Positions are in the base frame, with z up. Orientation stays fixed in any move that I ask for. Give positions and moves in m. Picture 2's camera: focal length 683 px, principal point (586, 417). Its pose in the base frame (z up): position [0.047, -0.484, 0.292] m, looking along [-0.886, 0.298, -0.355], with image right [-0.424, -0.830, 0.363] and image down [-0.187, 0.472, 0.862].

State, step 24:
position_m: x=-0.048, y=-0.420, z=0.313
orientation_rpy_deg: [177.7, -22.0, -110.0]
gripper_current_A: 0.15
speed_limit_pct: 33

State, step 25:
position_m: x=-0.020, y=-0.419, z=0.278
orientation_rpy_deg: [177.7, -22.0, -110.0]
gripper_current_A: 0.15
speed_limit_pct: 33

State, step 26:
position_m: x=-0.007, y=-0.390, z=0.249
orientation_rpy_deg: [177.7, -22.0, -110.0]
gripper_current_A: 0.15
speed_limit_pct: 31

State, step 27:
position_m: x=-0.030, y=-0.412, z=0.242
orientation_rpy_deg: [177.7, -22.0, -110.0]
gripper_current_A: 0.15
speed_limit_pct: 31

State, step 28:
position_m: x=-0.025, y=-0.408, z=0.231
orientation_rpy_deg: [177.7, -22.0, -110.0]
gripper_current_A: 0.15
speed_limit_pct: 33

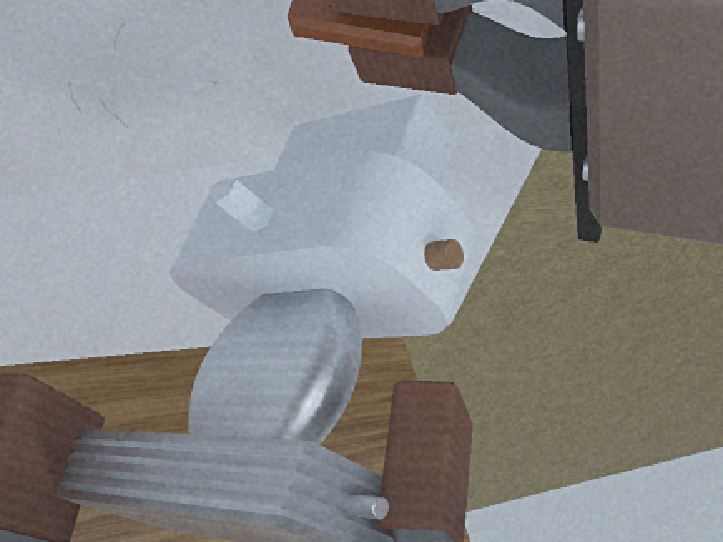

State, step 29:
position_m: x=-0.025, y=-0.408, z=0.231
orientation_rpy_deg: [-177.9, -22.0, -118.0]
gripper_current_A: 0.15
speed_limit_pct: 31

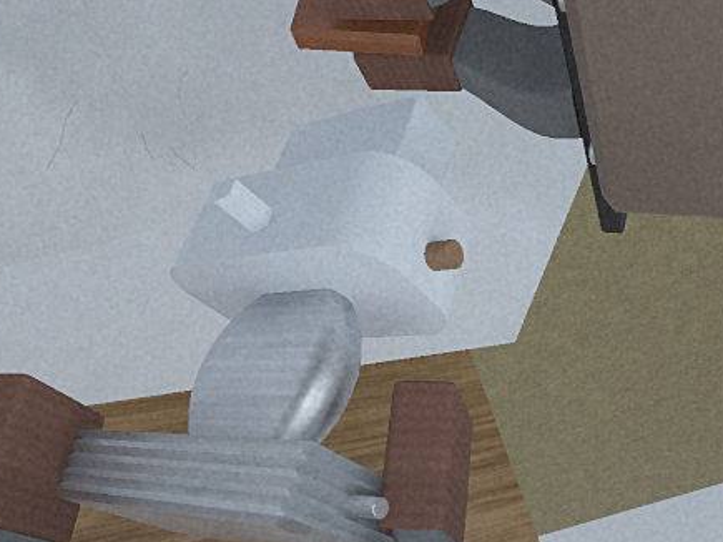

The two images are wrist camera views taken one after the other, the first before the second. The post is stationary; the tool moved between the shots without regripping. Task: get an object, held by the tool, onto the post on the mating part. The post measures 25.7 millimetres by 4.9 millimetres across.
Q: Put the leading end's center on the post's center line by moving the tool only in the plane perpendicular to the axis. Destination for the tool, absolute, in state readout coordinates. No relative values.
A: x=-0.021, y=-0.403, z=0.228

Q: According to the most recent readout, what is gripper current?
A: 0.15 A

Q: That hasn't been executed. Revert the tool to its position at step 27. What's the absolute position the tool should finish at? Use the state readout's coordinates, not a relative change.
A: x=-0.030, y=-0.412, z=0.242
